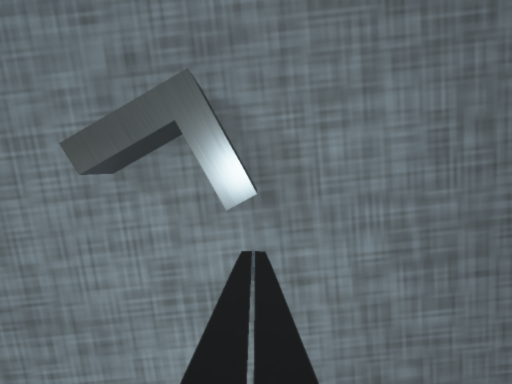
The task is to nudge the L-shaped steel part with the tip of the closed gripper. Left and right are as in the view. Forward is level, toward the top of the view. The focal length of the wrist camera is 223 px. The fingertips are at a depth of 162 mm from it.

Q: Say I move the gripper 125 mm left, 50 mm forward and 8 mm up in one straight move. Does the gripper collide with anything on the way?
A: No.

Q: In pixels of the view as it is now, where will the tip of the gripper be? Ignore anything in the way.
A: (65, 188)

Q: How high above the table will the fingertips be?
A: 21 mm

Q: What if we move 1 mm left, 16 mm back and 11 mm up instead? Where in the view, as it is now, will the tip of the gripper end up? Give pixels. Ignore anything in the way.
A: (251, 284)

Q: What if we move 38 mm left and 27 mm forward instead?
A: (200, 219)

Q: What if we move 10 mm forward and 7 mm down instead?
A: (253, 239)

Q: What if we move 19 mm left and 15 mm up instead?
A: (224, 264)
